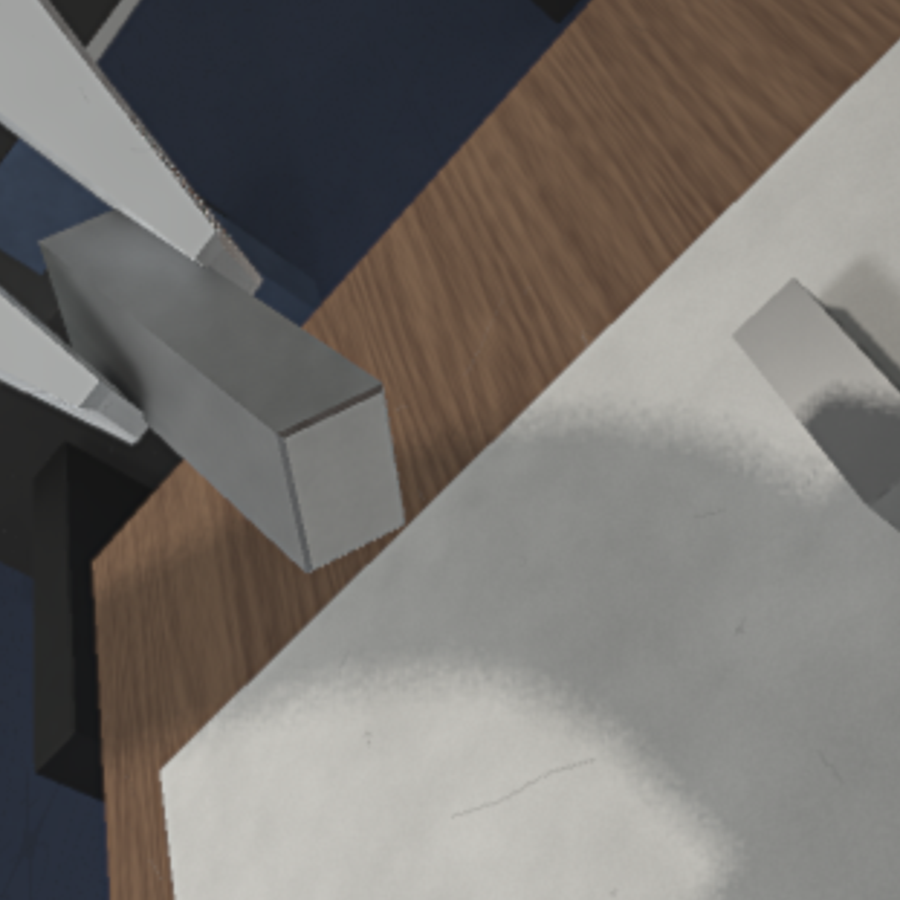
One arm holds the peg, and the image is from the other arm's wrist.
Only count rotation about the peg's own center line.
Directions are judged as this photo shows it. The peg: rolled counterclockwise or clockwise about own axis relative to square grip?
clockwise
